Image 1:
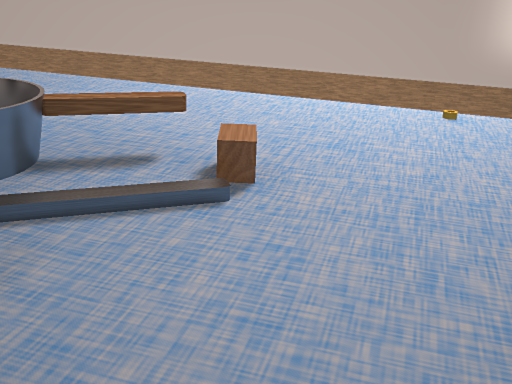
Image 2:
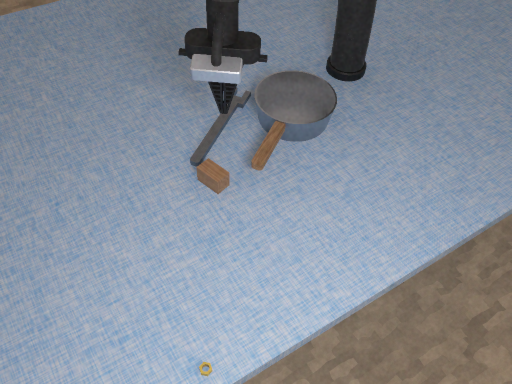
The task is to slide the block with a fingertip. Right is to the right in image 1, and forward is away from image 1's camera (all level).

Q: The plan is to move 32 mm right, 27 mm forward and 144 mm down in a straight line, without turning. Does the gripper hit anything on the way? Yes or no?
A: Yes
